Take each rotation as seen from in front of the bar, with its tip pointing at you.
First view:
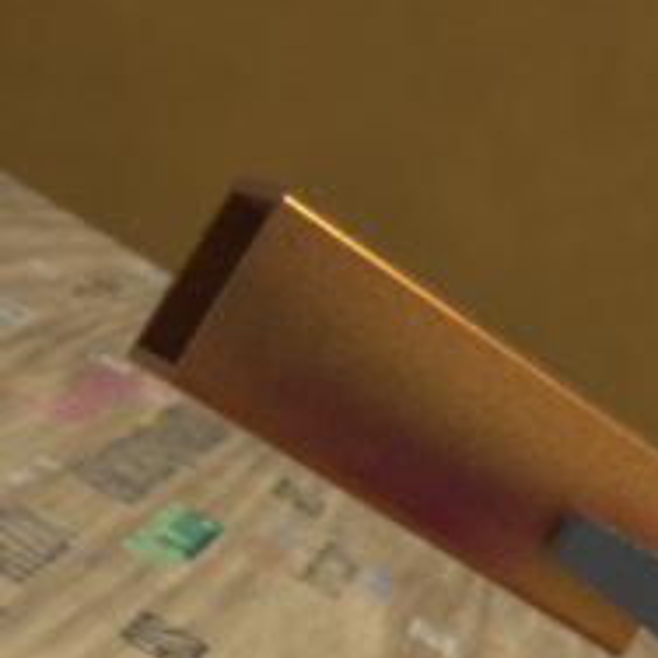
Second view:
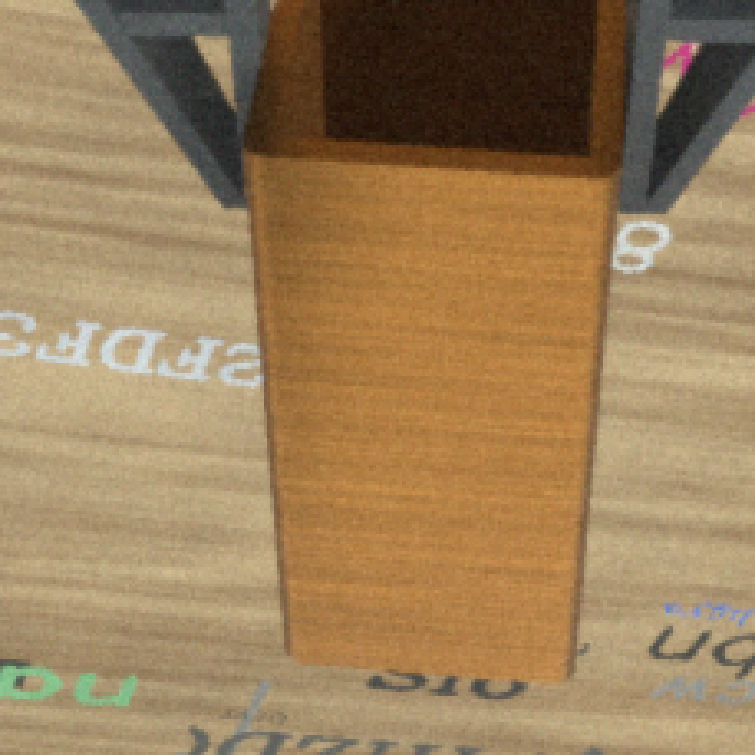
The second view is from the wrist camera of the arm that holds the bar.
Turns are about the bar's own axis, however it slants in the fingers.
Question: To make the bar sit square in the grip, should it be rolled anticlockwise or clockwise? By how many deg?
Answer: clockwise, 5 degrees
